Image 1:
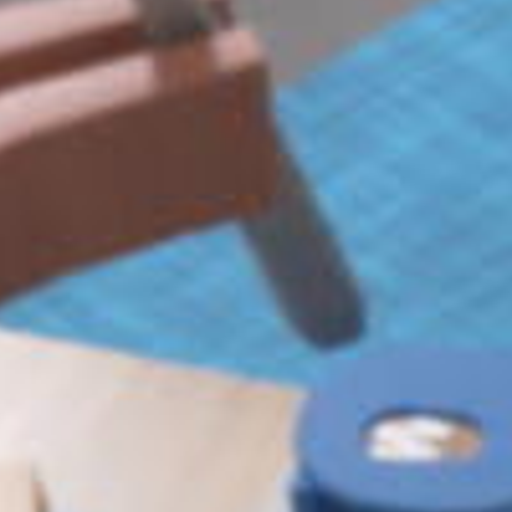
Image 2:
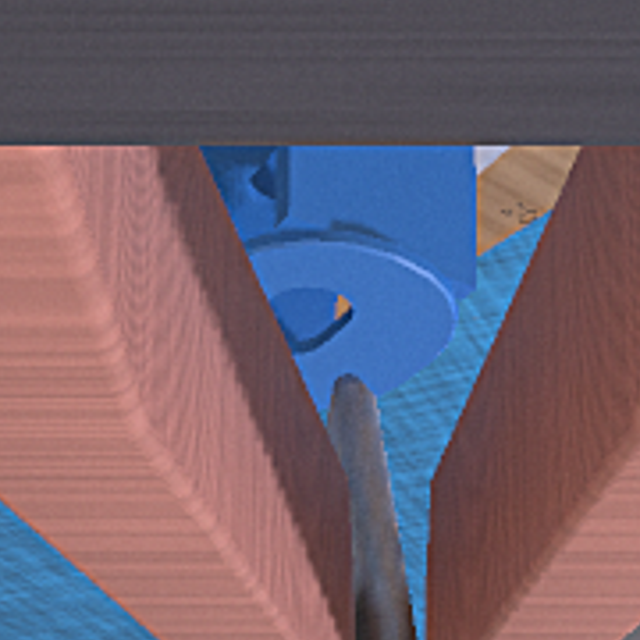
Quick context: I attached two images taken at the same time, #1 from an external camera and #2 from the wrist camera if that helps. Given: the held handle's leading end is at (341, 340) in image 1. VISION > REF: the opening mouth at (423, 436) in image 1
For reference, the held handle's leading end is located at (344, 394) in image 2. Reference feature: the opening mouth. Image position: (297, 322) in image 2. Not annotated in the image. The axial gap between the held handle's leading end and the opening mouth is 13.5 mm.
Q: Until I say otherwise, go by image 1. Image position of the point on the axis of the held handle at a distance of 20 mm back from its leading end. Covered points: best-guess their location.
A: (278, 216)

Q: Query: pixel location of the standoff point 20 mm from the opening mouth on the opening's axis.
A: (411, 310)

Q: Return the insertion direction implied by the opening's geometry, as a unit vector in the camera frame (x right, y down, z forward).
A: [0.08, 0.74, 0.66]

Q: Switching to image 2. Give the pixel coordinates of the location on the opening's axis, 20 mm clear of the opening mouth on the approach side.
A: (294, 480)

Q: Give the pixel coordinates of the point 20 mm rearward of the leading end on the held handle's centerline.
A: (367, 534)

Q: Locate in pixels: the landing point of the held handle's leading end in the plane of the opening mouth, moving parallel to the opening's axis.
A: (346, 285)

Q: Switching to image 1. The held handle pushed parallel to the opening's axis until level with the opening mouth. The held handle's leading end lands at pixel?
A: (350, 424)

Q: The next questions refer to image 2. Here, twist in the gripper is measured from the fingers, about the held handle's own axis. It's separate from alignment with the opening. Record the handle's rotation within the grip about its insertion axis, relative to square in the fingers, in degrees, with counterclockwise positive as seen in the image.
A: -10.4°

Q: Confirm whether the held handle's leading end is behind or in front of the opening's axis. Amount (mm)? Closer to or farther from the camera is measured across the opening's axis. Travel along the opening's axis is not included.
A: 7.8 mm in front

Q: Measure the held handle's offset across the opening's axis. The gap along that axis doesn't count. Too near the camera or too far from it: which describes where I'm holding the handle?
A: Too near the camera.

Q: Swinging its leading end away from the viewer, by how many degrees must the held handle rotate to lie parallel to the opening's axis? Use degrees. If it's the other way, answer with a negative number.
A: -16.2

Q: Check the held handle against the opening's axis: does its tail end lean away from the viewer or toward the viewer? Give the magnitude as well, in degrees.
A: 16.2 degrees toward

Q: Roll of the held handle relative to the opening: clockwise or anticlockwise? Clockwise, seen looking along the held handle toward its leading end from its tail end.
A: anticlockwise
